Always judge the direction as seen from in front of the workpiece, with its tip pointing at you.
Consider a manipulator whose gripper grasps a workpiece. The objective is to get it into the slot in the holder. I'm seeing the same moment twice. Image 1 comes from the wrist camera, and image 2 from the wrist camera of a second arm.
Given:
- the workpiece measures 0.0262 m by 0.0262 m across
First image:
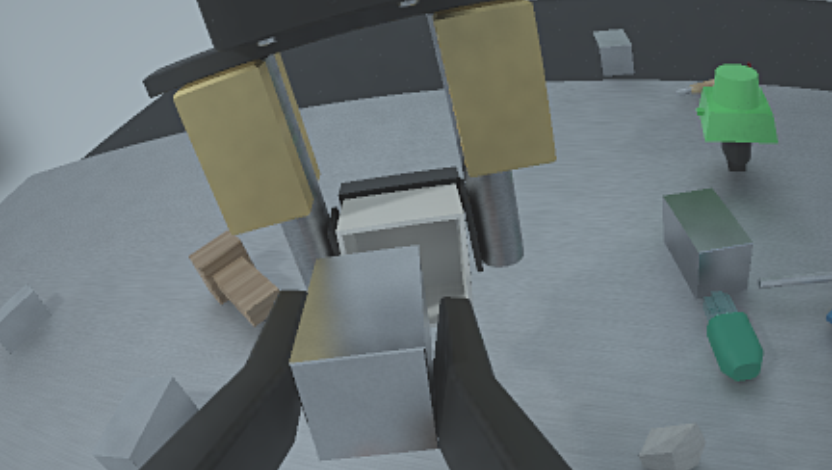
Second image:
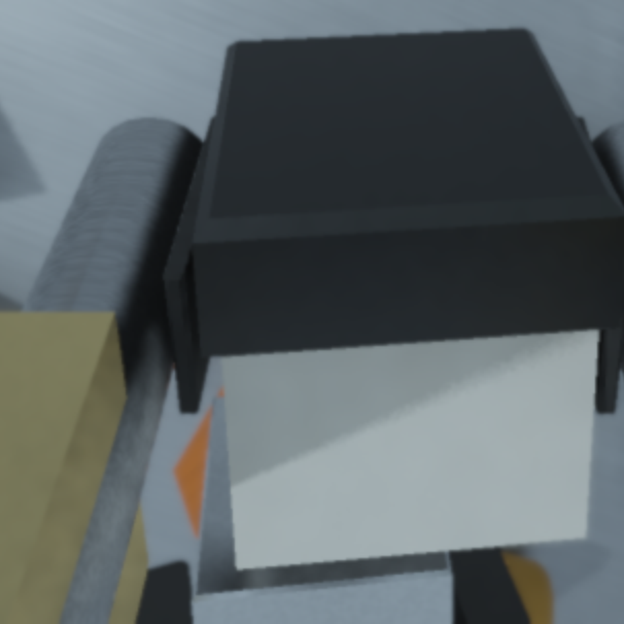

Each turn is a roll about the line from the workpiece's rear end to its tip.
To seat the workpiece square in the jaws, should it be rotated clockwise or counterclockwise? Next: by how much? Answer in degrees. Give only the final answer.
11° counterclockwise
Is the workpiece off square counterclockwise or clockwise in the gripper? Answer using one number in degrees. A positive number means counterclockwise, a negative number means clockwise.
-11
